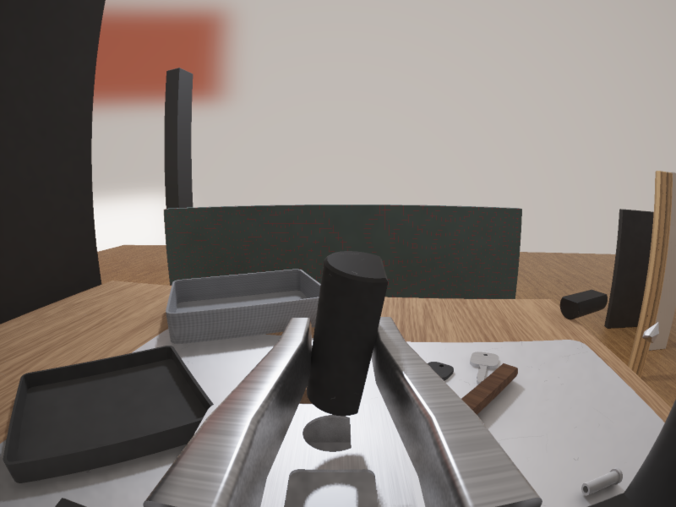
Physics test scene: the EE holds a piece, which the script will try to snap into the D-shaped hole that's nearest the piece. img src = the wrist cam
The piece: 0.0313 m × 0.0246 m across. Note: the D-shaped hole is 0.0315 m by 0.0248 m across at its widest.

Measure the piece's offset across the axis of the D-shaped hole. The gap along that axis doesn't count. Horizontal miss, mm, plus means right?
3.0 mm
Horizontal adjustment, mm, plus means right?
-3.0 mm
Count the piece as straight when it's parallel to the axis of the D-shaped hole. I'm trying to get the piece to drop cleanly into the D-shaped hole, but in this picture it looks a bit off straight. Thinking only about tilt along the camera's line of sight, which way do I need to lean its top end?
Away from the camera
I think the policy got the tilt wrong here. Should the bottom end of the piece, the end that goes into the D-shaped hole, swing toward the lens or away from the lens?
toward
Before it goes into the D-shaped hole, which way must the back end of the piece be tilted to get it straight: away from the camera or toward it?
The back end must be tilted 8° away from the camera.
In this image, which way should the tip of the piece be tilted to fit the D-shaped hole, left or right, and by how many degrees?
Right, 9 degrees
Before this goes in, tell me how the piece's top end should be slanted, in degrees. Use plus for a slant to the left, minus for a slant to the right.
+9°
